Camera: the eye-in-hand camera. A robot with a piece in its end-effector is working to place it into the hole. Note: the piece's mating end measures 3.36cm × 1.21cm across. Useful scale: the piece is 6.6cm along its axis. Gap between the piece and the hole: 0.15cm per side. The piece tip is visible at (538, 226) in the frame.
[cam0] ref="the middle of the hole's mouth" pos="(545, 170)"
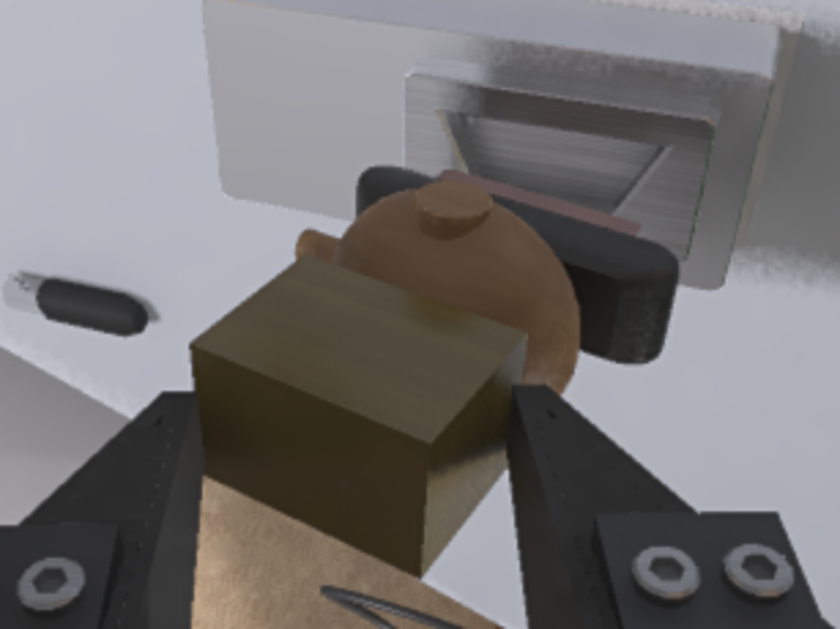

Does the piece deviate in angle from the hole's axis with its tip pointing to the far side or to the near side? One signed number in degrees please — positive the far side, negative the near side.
+1

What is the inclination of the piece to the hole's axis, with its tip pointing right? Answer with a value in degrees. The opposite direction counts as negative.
+12

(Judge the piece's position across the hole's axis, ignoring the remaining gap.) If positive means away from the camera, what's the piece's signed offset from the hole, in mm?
-1.9 mm

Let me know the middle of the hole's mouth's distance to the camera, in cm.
19.5 cm

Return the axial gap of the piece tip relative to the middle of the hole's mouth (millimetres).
19.2 mm

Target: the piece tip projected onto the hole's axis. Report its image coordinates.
(518, 228)

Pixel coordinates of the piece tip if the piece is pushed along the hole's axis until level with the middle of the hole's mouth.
(565, 168)

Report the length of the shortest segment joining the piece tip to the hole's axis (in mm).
3.4 mm
